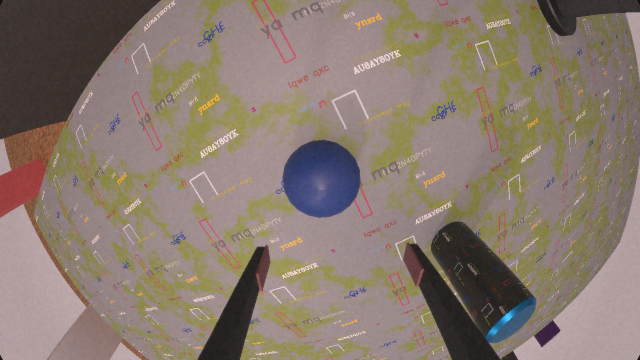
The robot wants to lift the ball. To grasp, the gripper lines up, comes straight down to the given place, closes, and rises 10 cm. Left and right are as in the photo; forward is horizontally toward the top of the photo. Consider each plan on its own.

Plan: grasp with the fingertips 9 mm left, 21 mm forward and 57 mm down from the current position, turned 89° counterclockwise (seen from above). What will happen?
It's held firmly, and lifts cleanly.

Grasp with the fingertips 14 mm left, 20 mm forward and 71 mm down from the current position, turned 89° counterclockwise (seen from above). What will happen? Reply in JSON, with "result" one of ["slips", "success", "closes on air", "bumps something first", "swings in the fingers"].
{"result": "success"}

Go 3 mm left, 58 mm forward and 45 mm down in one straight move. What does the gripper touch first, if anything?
Nothing

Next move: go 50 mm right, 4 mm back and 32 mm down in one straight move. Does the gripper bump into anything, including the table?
No

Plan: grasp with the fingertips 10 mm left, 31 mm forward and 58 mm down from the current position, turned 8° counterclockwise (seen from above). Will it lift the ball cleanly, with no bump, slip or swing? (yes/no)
yes

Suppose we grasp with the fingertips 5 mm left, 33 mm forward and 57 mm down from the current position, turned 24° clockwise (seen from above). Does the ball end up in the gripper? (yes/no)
yes

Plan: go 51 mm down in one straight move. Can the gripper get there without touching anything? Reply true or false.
true
